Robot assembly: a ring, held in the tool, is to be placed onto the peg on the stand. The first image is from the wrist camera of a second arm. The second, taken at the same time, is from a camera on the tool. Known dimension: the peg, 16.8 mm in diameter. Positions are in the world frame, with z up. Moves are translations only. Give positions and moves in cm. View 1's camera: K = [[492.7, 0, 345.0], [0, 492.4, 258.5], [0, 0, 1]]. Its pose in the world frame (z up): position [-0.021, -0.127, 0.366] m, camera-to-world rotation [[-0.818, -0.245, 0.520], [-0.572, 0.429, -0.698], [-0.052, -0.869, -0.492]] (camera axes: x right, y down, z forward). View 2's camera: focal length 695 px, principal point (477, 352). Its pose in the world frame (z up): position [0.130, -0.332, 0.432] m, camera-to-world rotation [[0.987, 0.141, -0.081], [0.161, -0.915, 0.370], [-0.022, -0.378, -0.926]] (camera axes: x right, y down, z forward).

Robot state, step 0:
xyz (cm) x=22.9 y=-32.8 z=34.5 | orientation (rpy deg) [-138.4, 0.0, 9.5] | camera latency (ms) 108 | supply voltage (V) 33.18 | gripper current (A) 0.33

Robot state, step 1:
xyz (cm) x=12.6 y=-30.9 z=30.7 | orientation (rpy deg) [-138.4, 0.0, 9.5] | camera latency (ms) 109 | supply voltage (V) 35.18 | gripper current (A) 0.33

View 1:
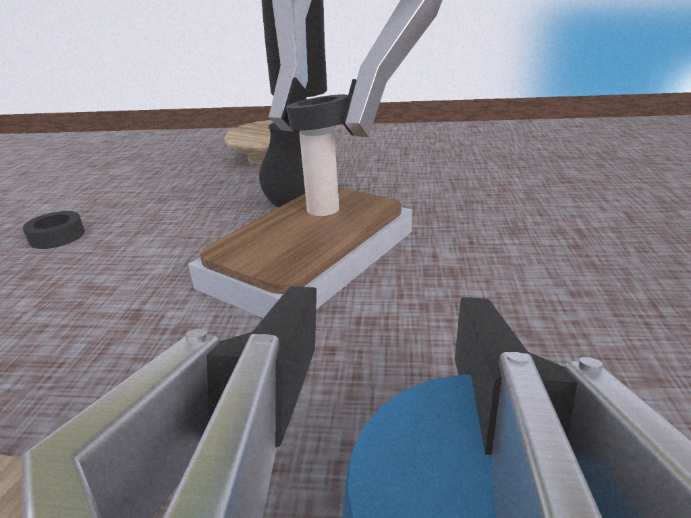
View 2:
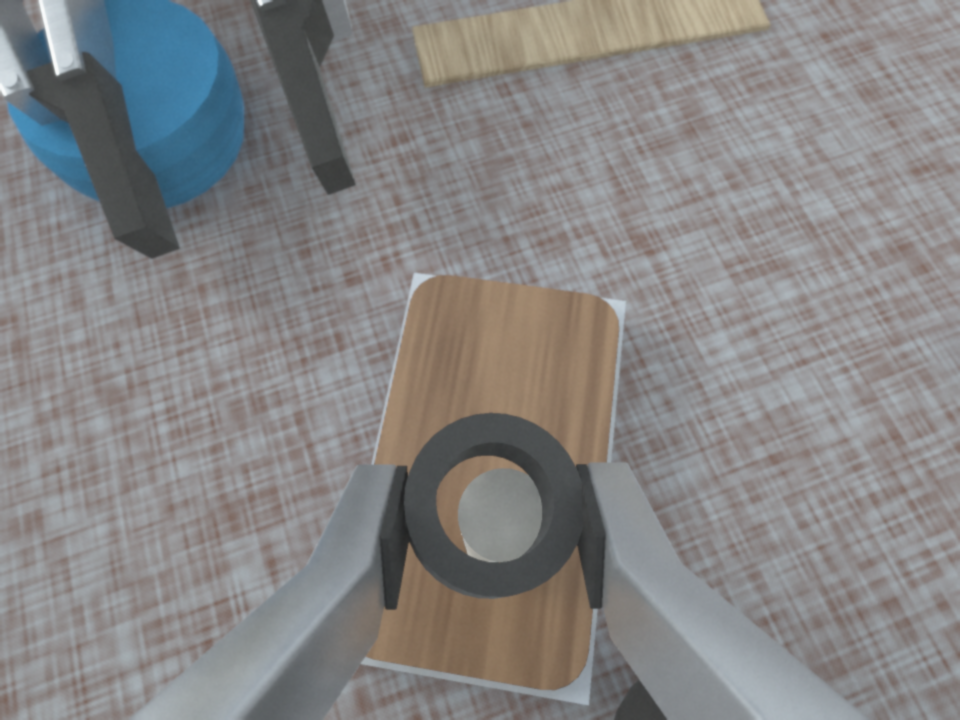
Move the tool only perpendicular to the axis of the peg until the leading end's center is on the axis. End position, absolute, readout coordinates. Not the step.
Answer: x=12.9 y=-30.9 z=30.7
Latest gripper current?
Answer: 0.33 A
